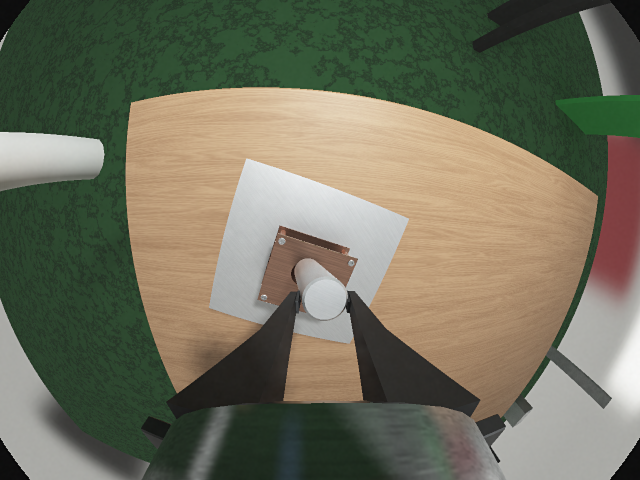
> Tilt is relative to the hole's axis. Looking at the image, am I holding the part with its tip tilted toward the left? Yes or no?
Yes
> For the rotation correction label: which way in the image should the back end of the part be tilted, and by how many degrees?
Left, 4°
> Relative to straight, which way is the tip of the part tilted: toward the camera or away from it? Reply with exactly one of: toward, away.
away
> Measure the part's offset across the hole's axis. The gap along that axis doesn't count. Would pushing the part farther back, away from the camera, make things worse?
No
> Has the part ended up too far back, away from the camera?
No
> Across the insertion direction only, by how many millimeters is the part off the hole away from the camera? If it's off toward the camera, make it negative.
-4.1 mm
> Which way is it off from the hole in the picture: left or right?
Right
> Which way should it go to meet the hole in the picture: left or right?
Left
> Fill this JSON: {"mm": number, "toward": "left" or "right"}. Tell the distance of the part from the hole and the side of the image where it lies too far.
{"mm": 2.7, "toward": "right"}
